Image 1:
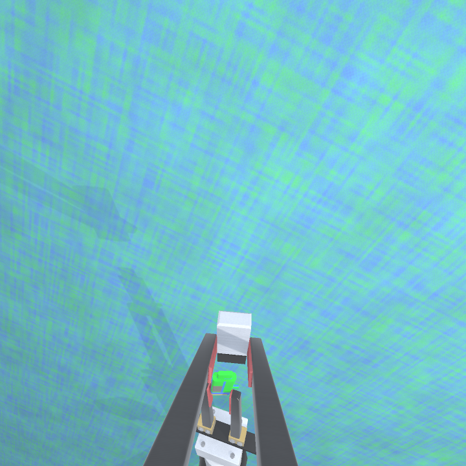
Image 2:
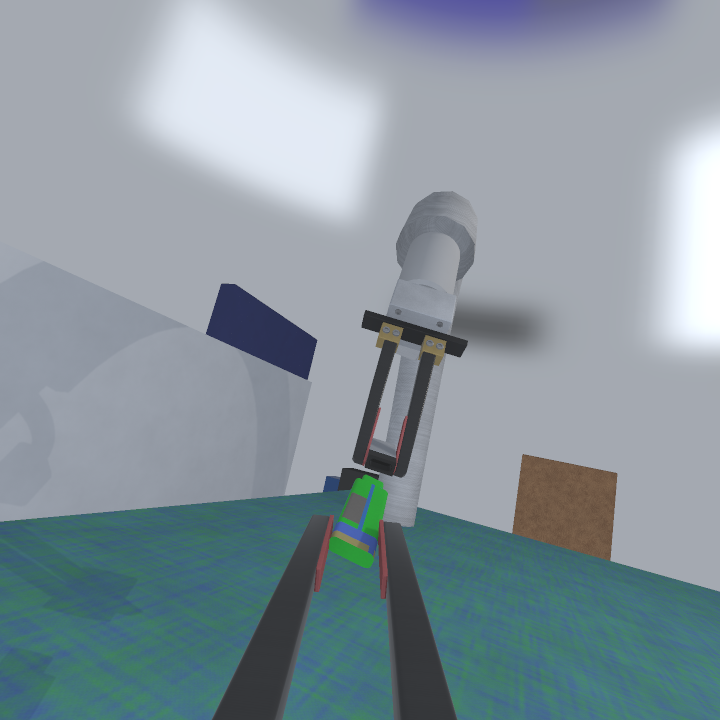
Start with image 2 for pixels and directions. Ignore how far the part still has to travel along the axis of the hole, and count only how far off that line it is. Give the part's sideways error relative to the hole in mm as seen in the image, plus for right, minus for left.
-3 mm

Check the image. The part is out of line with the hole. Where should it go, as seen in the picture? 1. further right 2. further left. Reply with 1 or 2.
1

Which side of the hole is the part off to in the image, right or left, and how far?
Left, 3 mm

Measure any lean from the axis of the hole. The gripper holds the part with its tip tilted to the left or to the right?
The tip is tilted to the right.

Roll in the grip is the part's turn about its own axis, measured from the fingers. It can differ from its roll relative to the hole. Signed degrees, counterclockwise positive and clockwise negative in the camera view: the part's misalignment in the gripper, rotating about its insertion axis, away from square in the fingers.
-18°

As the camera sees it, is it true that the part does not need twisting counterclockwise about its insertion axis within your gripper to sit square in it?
No

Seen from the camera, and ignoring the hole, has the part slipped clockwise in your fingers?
Yes

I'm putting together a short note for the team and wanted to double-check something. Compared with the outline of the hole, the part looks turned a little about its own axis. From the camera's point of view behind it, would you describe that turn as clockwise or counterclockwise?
Clockwise

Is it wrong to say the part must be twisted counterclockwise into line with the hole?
No

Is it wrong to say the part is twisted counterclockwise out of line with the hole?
Yes

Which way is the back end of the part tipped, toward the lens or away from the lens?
Away from the lens

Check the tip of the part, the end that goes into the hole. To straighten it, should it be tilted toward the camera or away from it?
Away from it
